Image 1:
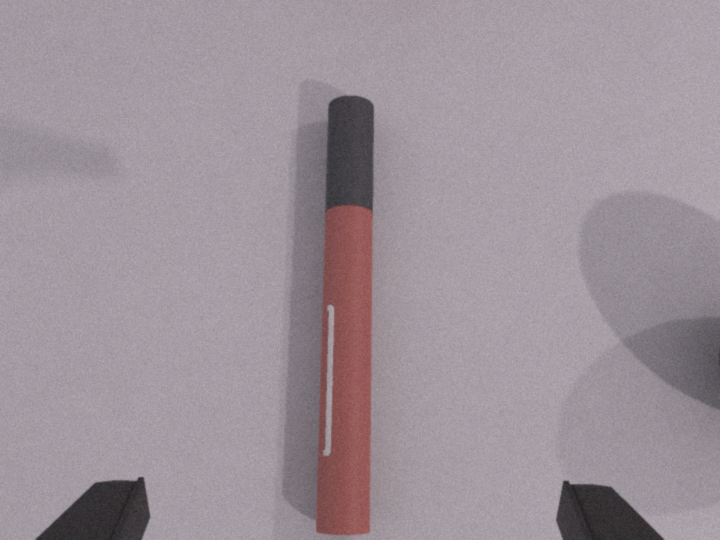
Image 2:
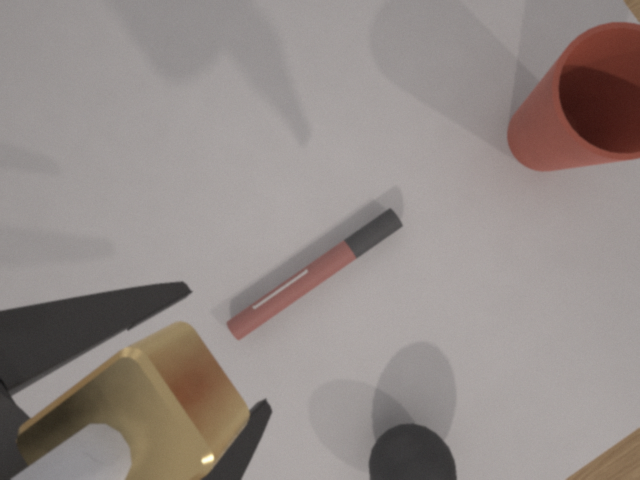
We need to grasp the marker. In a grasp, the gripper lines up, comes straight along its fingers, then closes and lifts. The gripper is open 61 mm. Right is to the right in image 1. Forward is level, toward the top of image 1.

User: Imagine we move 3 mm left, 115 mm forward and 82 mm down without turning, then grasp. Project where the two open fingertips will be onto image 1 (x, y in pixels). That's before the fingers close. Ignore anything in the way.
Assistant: (248, 93) and (440, 96)

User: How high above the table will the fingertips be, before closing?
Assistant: 30 mm

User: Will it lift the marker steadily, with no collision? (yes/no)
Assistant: no
